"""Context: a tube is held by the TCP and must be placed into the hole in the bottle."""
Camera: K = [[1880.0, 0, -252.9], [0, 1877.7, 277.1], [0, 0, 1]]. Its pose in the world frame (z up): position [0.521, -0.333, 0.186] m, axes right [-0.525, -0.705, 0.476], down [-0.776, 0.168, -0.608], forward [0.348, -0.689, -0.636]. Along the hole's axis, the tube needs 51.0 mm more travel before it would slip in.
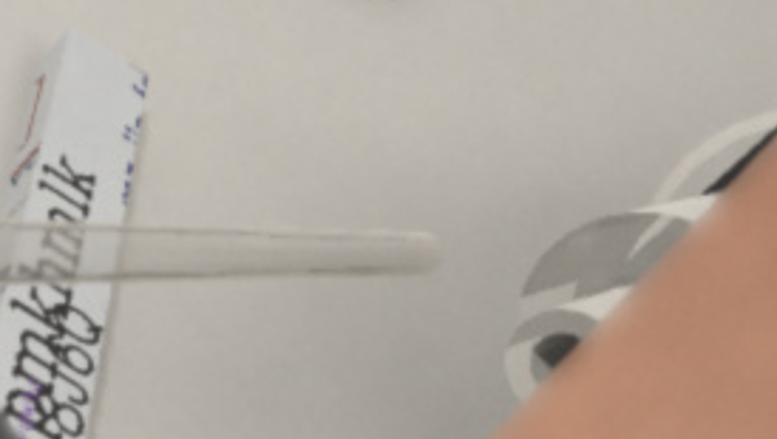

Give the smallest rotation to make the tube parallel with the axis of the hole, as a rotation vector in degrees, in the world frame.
[-4, 0, 3]
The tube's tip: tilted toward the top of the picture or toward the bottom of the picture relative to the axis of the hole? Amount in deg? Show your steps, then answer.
Tip at (422, 254)
50 mm back along its center line: (209, 253)
If it were straight, that would be at (199, 301)
The difference has a component of 41.8 px toward the top of the picture
At about 12.4 px/mm, that's 41.8 / 12.4 = 3.4 mm
Its tail end leans asin(3.4 / 50) = 4° that way, so its tip points toward the bottom of the picture
Final answer: Down, 4 degrees
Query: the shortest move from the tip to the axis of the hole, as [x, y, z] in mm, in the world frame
[-12.9, 1.6, -12.1]
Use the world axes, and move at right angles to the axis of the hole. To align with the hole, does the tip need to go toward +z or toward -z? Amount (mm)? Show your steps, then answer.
Move toward the bottom of the picture ≈ 16.3 mm, along [-0.94, 0.05, -0.35]
Move further from the camera ≈ 6.9 mm, along [0.35, 0.12, -0.93]
z: 16.3 × -0.35 + 6.9 × -0.93 = -12.1 mm
Final answer: -z, 12.1 mm
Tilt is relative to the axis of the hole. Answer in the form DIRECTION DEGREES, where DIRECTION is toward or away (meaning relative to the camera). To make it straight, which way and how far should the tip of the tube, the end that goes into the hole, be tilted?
toward 2
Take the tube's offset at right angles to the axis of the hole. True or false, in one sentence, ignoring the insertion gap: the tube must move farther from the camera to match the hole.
True, it must move farther from the camera.
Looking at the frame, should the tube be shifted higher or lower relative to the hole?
Lower
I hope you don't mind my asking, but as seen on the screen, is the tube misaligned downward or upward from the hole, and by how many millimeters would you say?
Upward, 16.3 mm
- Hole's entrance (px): (563, 365)
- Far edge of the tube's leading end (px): (401, 261)
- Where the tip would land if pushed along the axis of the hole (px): (572, 222)
